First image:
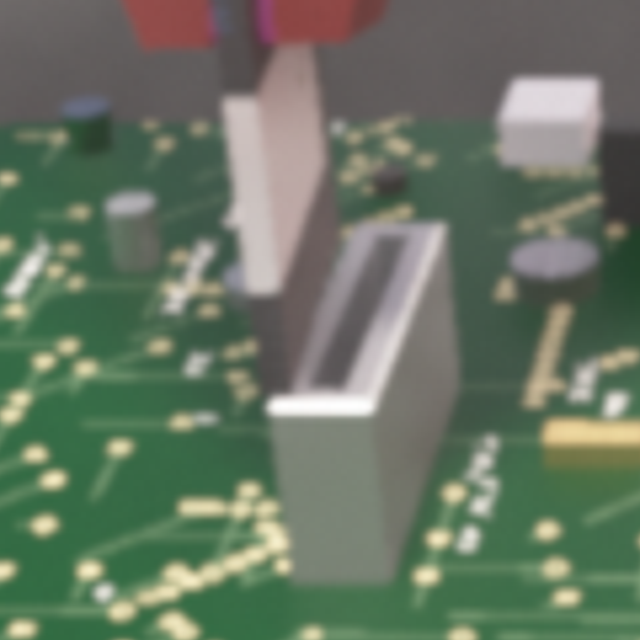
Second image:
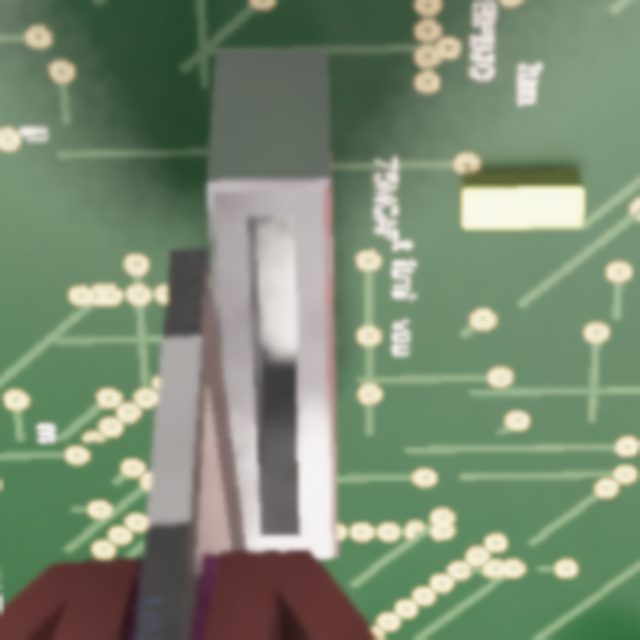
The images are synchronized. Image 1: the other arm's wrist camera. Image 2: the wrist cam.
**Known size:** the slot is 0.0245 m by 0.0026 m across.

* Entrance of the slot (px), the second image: (275, 383)
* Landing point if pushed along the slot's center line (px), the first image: (303, 318)
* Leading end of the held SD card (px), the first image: (302, 316)
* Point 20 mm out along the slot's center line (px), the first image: (333, 42)
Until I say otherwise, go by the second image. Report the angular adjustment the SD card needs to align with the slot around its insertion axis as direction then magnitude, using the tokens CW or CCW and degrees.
CW 4
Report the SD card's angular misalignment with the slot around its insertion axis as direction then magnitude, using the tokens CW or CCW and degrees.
CCW 4
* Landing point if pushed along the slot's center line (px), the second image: (211, 406)
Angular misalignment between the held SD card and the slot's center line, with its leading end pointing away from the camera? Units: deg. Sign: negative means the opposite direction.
0
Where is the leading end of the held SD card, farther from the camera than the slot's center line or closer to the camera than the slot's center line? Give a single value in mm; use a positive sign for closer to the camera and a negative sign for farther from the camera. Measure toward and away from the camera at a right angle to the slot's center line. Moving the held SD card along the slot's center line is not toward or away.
-2
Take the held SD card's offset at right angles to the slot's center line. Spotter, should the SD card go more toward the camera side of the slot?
Yes
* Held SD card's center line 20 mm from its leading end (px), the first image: (272, 50)
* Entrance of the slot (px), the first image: (361, 308)
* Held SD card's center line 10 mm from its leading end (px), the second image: (204, 531)
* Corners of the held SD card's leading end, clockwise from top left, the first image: (312, 243), (341, 242), (291, 397), (260, 398)
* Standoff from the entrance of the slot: 0 mm
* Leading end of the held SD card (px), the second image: (211, 408)
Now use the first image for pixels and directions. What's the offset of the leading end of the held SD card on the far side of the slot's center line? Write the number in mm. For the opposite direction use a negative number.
-1
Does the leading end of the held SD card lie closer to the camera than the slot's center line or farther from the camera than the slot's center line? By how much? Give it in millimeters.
Closer, 1 mm
